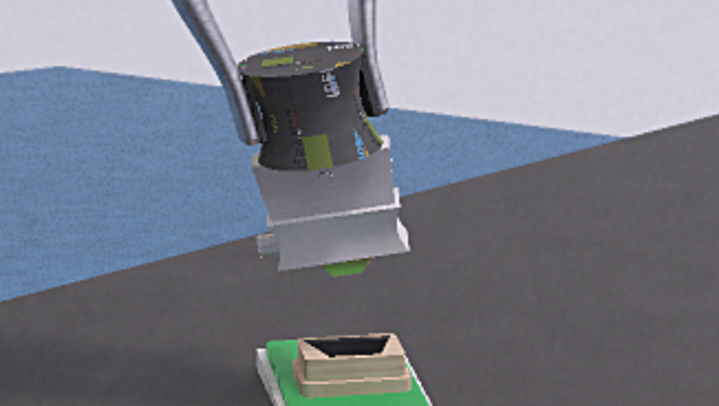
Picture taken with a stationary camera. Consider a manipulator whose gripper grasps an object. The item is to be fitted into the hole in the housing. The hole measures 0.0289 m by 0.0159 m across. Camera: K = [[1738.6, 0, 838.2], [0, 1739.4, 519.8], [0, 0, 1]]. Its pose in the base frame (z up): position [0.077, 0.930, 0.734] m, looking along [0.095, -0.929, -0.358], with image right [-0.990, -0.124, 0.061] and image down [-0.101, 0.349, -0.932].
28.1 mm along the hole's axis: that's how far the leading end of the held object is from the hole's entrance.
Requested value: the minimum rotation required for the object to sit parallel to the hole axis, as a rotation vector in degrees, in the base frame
[5, -9, 1]

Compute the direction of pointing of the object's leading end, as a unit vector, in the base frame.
[-0.11, -0.18, -0.98]

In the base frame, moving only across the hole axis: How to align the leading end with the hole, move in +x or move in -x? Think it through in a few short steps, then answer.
Move right ≈ 0.5 mm, along [-0.93, -0.38, -0.02]
Move away from the camera ≈ -2.4 mm, along [0.37, -0.92, 0.10]
x: 0.5 × -0.93 + -2.4 × 0.37 = -1.4 mm
Final answer: -x

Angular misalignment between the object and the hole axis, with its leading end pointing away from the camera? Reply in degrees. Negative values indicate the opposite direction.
1

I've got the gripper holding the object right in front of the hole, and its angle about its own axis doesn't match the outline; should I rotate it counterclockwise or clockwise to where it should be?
Rotate it 9° counterclockwise.
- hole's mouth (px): (351, 346)
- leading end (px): (348, 270)
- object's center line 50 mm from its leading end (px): (317, 134)
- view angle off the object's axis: 70°
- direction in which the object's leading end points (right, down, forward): [0.07, 0.86, 0.51]
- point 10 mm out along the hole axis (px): (350, 320)
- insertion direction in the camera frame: [-0.10, 0.89, 0.45]
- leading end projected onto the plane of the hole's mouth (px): (349, 344)
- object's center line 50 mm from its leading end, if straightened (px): (344, 131)
